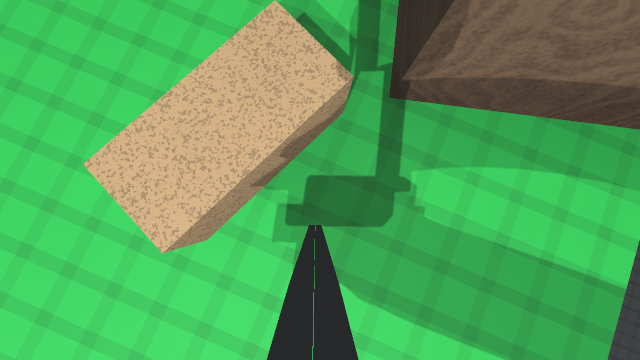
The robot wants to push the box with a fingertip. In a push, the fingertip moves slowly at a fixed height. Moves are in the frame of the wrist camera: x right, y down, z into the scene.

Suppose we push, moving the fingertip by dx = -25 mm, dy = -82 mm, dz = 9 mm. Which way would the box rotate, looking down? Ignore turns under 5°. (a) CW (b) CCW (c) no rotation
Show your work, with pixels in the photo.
The push goes from (315, 229) to (272, 86).
In the photo, it goes mostly up.
The center of mass is at (237, 133).
The push's line passes right of the center of mass.
Pushing up, right of the center of mass, turns it counterclockwise.
Answer: b

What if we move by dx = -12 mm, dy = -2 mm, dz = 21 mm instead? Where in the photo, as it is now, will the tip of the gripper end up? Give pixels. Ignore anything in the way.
(296, 220)
